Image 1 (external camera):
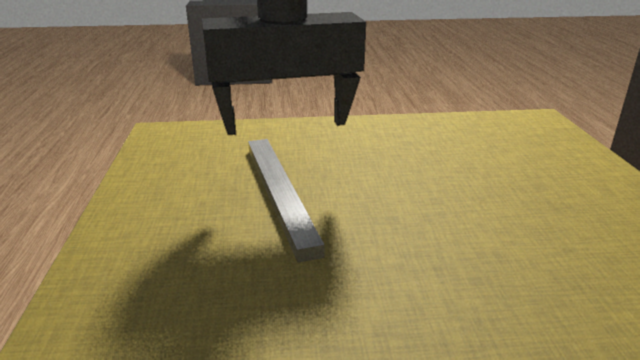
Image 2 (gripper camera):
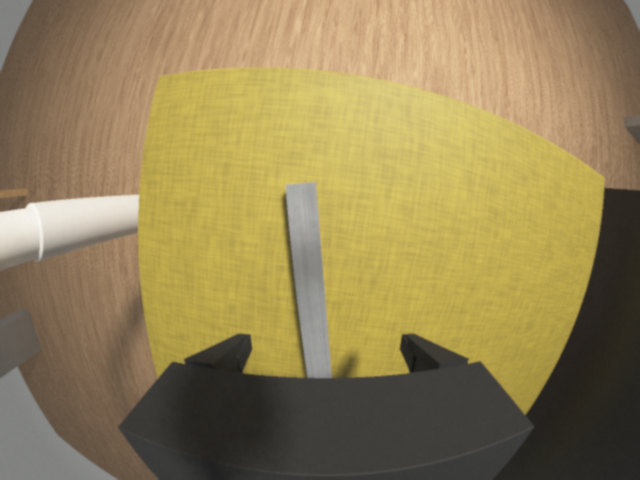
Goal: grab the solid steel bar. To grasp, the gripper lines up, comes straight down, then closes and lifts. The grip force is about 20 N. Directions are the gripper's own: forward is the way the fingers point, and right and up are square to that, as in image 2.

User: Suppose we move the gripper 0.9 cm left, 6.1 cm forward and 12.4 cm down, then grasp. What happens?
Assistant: It swings in the fingers, since they grip too far from its center of mass.

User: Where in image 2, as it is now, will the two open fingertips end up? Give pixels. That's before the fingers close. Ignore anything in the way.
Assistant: (272, 401) and (361, 402)

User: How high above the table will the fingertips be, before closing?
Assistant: 0.7 cm

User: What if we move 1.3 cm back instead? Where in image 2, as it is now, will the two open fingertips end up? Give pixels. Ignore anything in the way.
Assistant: (246, 352) and (405, 352)

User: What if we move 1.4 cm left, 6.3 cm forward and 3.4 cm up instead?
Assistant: (252, 265) and (367, 266)

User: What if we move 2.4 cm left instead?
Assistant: (219, 338) and (365, 343)

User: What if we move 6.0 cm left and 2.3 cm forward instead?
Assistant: (190, 318) and (311, 326)

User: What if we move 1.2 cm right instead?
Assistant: (269, 342) and (417, 340)

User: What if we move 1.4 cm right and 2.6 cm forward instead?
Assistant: (279, 323) and (409, 321)

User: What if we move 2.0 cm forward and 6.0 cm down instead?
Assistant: (266, 386) and (384, 386)

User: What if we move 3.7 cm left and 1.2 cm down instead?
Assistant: (205, 350) and (344, 358)
